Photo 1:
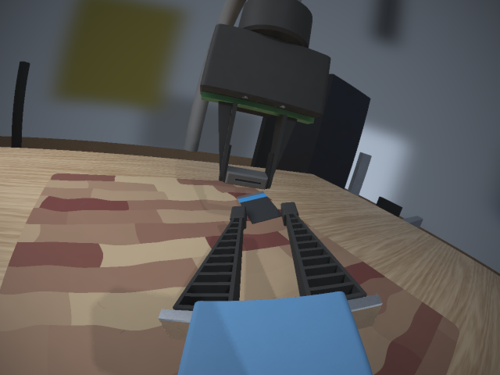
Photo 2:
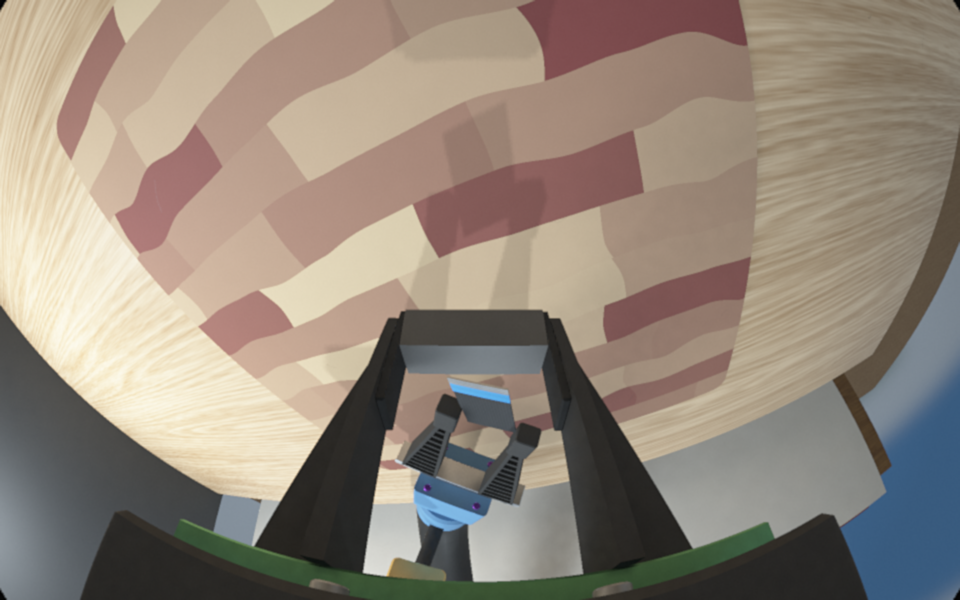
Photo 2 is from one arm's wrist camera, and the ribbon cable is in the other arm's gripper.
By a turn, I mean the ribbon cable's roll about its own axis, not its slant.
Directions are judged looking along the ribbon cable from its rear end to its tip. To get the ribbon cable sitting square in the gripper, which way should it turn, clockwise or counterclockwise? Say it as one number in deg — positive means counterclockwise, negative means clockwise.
+0.8

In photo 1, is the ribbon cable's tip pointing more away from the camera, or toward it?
away
